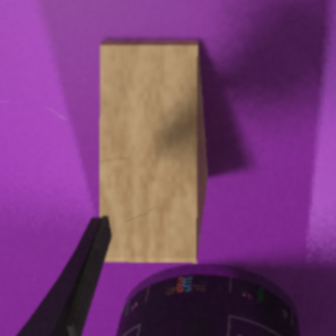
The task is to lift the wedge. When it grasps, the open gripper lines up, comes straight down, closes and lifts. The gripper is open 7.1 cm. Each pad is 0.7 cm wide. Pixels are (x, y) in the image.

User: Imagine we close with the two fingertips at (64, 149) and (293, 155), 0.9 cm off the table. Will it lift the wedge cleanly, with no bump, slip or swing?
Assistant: Yes
